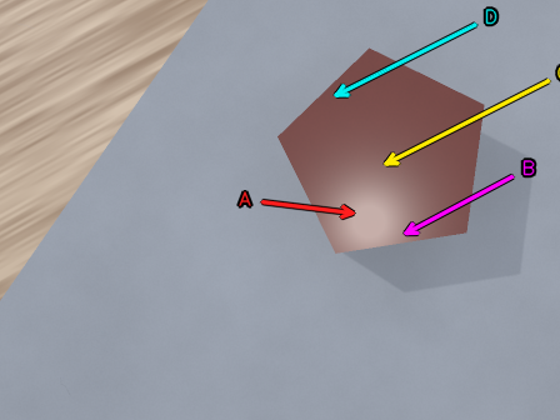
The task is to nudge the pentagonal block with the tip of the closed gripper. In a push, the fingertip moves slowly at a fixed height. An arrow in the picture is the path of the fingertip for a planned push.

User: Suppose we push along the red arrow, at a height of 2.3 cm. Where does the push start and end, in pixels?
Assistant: From [263, 202] to [352, 213]

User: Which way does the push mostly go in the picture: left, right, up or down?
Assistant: right

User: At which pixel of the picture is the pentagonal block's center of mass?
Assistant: [384, 160]

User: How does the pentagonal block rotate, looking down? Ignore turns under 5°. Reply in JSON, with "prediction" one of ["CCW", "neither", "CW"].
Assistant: {"prediction": "CCW"}
